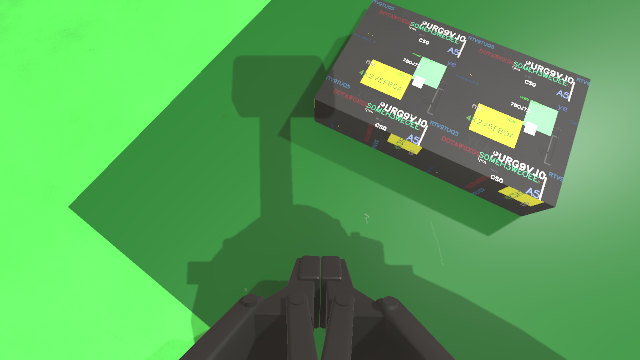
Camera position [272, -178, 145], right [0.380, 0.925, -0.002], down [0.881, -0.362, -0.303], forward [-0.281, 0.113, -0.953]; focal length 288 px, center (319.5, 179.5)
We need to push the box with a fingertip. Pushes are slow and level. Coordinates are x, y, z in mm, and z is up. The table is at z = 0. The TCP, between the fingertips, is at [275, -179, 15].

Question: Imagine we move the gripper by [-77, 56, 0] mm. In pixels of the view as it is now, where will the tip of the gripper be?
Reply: [364, 93]

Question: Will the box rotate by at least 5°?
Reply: Yes

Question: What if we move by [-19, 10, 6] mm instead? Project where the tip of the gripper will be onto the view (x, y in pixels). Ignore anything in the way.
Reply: [324, 227]

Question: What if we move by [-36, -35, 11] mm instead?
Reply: [209, 229]
